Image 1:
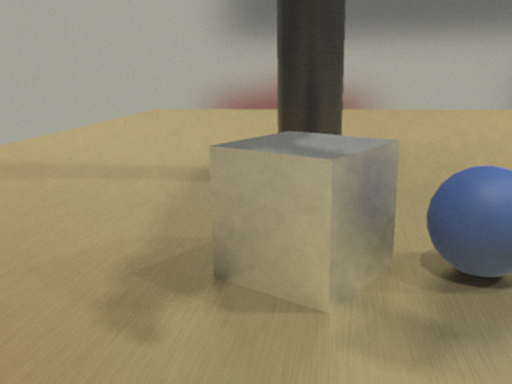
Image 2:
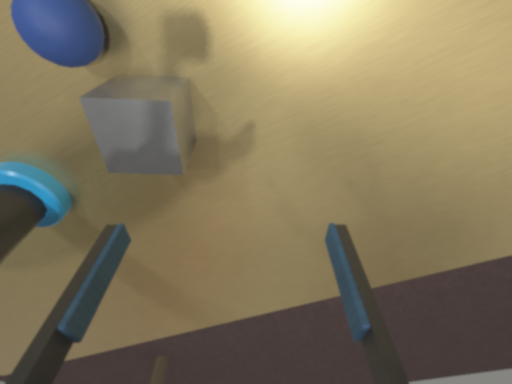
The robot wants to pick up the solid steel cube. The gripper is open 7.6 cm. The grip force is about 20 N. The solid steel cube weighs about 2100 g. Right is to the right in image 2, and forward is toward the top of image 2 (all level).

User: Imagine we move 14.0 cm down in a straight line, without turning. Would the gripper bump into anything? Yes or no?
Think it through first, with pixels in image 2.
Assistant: Path of the gripper's tip: (227, 231) to (241, 104)
Height above the table: 17.9 cm to 3.9 cm
Nothing is in the way.
Answer: No
